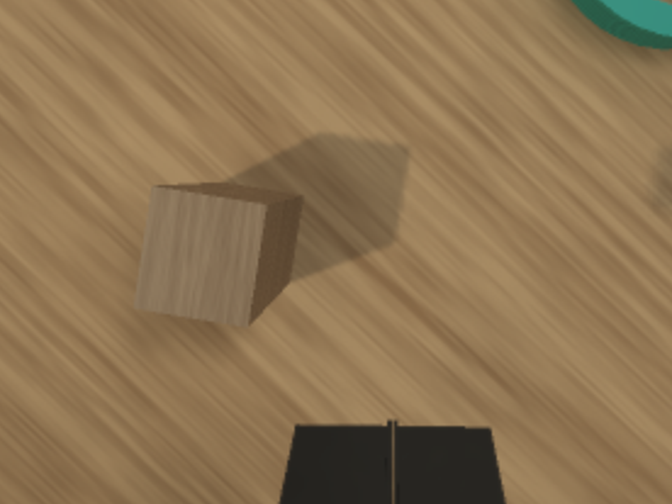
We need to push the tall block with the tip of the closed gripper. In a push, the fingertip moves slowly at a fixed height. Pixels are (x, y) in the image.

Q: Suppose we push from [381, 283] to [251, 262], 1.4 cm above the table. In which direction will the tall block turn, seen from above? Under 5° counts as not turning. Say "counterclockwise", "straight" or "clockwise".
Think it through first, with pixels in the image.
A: In the image, it goes mostly left.
The center of mass is at [232, 242]. Projected to the push's height, it's at [249, 235].
The push's line passes below the center of mass.
Pushing left, below the center of mass, turns it clockwise.
Answer: clockwise
